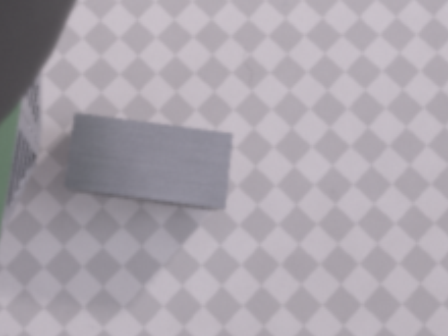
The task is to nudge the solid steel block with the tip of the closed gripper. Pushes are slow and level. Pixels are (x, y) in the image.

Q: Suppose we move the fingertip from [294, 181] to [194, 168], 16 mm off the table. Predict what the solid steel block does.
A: It slides along with almost no turn.
